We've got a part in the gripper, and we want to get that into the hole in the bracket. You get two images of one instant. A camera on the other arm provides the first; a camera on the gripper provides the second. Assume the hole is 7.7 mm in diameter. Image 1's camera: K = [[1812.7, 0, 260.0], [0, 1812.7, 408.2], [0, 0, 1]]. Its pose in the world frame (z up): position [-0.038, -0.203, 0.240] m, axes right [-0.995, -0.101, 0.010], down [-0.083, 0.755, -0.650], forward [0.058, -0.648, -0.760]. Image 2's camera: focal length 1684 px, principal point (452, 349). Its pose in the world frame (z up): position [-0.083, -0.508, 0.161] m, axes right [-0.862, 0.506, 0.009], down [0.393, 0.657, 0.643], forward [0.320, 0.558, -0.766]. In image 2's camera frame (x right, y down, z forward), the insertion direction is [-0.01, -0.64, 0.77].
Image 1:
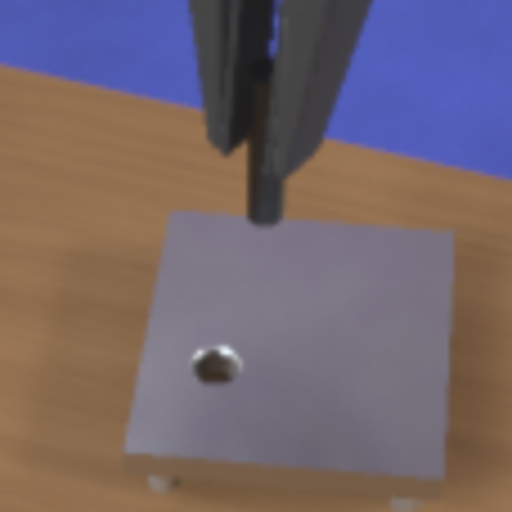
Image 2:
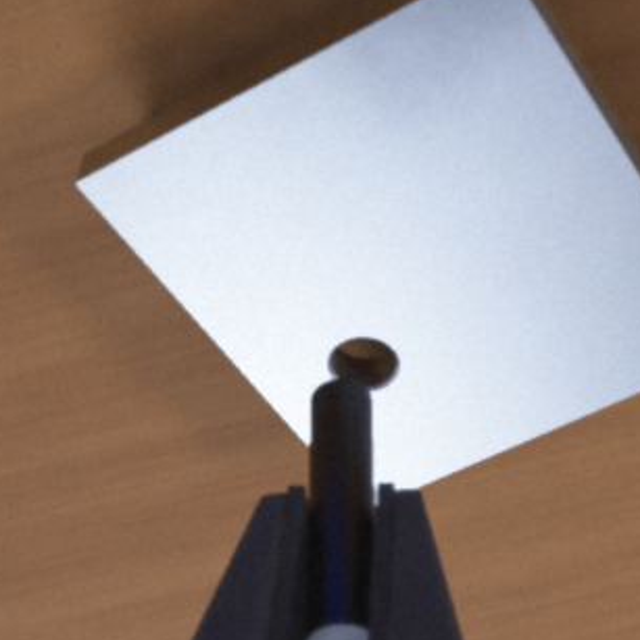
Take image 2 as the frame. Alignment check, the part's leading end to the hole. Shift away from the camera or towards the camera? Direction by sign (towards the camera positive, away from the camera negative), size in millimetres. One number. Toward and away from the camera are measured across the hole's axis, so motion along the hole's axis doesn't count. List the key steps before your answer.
Image 2: tip at (341, 401), hole at (363, 364)
Image 1: tip at (264, 213), hole at (215, 366)
Let g be the gap along the axis, d the offset away from image 2's camera, and s the offset to the right in image 2
s ≈ -2.2 mm
In image 2 it looks 3.7 mm out along the axis: 0.65 g + 0.76 d + 0.01 s = 3.7
In image 1 it looks 24.7 mm out along the axis: 0.67 g - 0.55 d - 0.5 s = 24.7
Solving: g = 23.1 mm, d = -14.8 mm
=> -14.8

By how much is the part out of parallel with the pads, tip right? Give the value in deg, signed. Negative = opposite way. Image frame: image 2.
-2

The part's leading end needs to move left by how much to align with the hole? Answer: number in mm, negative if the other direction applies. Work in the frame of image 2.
-2.2

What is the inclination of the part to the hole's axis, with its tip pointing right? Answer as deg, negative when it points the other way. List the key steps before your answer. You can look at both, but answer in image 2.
Tip at (341, 401)
20 mm back along its center line: (341, 554)
If it were straight, that would be at (332, 549)
The difference has a component of 9.7 px right
At about 11.17 px/mm, that's 9.7 / 11.17 = 0.9 mm
Its back end leans asin(0.9 / 20) = 3° that way, so its tip points left
=> -3

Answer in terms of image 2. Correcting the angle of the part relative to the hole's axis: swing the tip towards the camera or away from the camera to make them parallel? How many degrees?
away, 2°
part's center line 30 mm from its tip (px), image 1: (270, 73)
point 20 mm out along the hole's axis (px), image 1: (214, 282)
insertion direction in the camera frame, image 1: [-0.01, 0.65, 0.76]
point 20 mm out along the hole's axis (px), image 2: (357, 487)
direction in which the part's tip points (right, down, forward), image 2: [-0.05, -0.67, 0.74]
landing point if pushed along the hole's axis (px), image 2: (350, 260)
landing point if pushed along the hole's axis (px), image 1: (263, 311)

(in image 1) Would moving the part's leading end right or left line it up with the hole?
left

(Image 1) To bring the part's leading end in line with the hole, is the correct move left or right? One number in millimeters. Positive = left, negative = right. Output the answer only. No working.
8.2
